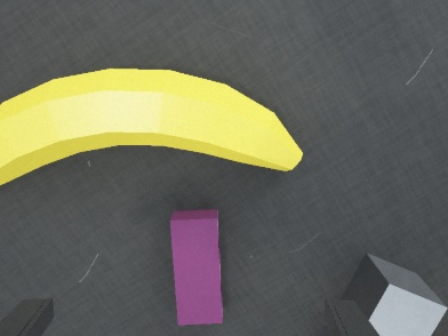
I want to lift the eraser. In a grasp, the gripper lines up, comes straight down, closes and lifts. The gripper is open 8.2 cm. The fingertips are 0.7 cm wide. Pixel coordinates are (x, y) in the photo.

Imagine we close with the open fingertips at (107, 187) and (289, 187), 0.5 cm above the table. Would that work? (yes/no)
no
